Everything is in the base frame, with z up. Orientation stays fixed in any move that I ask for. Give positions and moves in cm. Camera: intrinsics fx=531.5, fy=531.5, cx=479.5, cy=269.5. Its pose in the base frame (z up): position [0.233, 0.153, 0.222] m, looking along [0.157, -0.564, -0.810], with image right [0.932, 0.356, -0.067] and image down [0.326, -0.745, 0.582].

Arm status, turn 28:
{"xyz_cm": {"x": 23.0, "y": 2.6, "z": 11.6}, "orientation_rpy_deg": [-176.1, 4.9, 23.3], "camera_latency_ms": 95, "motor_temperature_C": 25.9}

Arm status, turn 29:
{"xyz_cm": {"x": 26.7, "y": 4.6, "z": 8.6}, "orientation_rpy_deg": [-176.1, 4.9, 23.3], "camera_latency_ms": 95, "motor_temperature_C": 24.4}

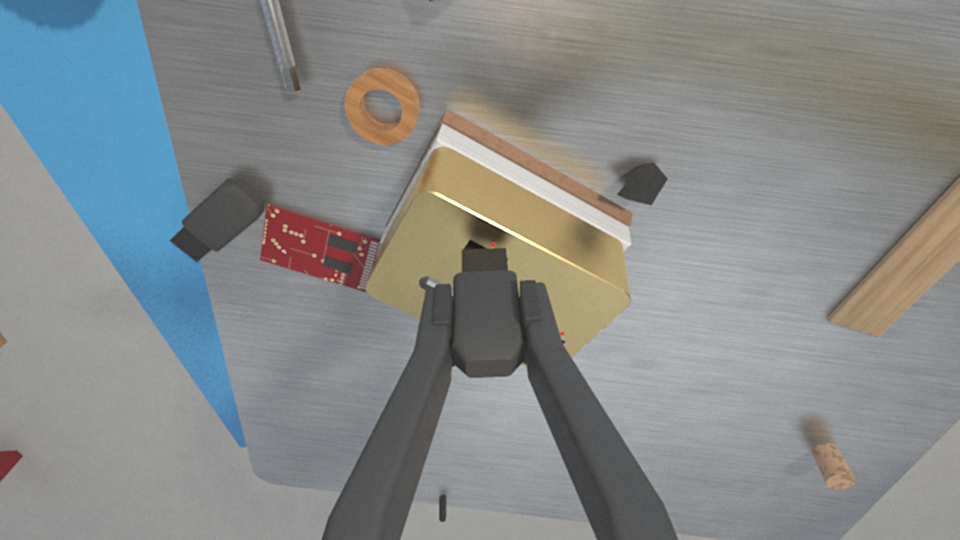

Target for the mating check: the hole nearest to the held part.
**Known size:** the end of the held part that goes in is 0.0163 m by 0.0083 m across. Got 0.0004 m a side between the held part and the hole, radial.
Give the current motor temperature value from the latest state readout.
24.4 C
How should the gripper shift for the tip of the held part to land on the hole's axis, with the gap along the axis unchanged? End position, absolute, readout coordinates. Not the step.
{"x": 26.8, "y": 4.1, "z": 8.6}
